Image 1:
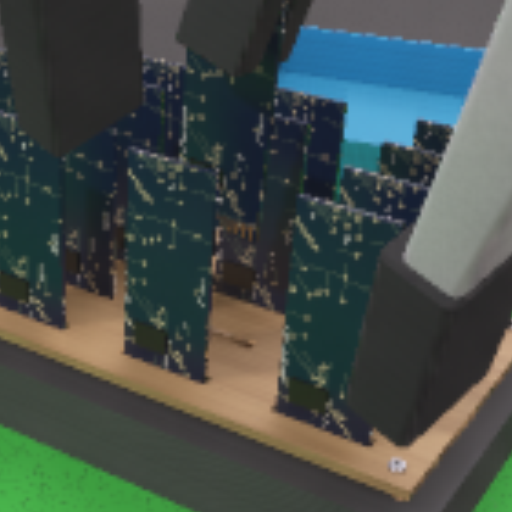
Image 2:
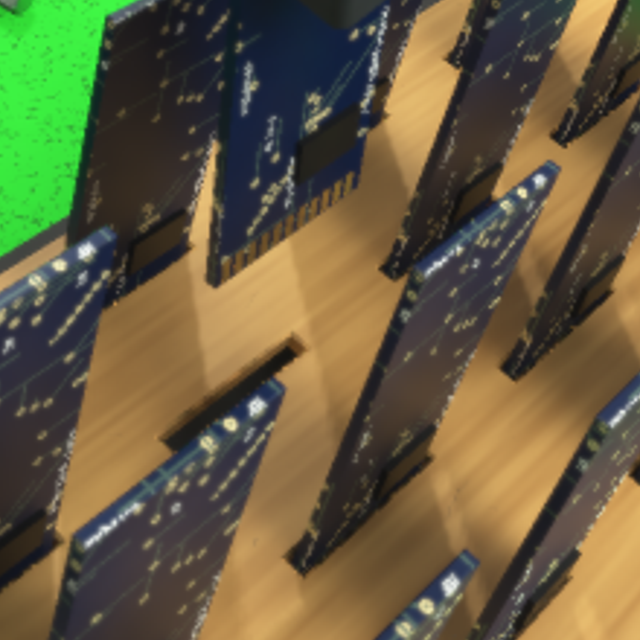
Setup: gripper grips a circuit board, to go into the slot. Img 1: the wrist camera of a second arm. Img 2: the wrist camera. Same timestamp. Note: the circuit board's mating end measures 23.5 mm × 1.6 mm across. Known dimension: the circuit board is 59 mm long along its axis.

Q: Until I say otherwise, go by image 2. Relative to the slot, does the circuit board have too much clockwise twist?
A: Yes.

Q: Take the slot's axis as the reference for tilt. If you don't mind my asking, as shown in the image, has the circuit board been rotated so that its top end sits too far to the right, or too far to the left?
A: Its top end sits 7° too far to the left.

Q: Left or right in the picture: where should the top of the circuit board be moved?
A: Right
